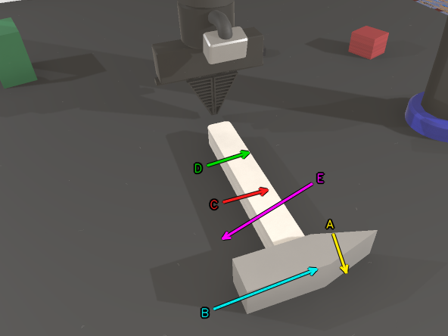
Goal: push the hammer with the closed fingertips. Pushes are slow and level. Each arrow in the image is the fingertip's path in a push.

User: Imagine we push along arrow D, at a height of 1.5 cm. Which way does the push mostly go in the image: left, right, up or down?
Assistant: right

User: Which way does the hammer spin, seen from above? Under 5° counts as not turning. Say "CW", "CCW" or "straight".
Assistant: CW
